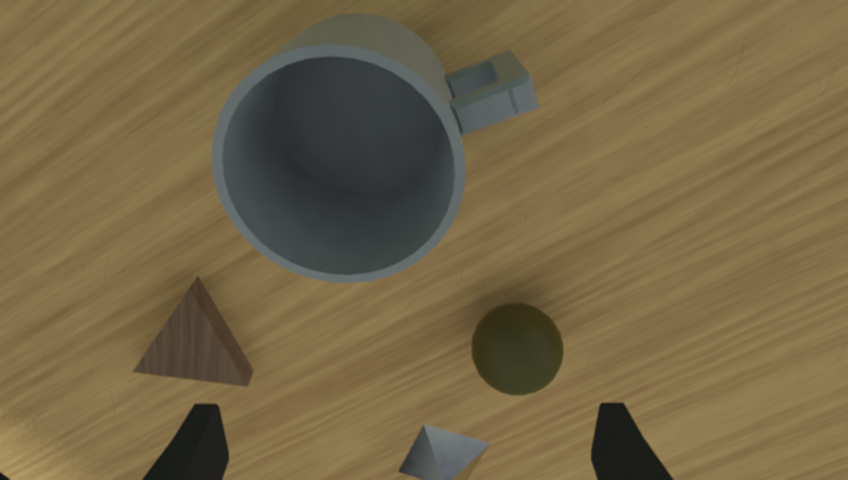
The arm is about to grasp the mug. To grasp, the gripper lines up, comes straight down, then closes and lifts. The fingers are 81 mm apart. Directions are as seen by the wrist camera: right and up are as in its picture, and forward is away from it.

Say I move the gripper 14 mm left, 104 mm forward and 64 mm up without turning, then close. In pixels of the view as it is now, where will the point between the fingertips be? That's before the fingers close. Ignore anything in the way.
[381, 181]

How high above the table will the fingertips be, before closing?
45 mm

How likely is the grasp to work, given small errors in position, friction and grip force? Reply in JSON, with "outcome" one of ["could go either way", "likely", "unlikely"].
{"outcome": "unlikely"}
